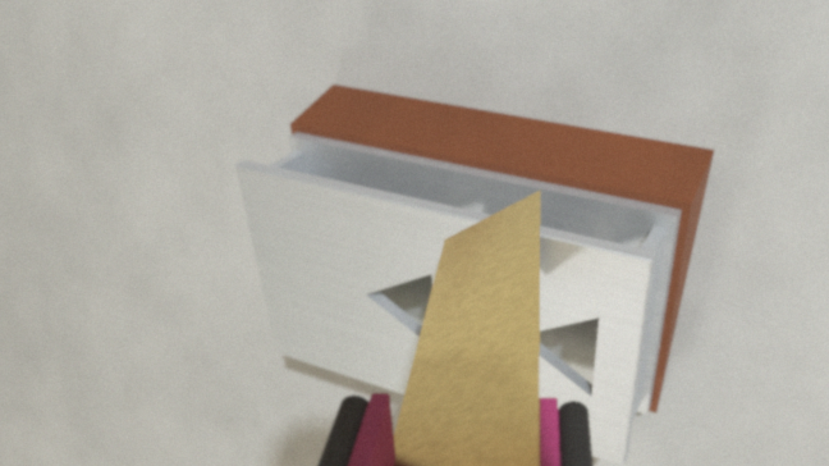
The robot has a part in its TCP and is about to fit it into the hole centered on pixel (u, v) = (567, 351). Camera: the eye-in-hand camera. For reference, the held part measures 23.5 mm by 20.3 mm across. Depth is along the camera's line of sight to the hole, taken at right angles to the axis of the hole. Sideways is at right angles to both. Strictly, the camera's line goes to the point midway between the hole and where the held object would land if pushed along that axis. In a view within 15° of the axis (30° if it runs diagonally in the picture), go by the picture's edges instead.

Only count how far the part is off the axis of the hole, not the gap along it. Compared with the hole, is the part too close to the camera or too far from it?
Too close

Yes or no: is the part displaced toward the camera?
Yes

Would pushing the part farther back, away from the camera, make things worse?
No

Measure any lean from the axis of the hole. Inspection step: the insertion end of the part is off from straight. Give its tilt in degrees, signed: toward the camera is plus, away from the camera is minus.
-14°

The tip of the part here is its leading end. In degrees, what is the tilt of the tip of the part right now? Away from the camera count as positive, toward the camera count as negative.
+14°

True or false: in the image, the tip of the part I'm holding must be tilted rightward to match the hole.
True

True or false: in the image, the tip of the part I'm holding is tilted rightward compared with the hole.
False

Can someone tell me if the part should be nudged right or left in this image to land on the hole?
It should be nudged right.

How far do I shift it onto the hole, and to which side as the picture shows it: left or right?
26 mm to the right

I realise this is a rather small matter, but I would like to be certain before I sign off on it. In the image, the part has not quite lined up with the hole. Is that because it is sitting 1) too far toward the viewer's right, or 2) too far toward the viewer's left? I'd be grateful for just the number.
2
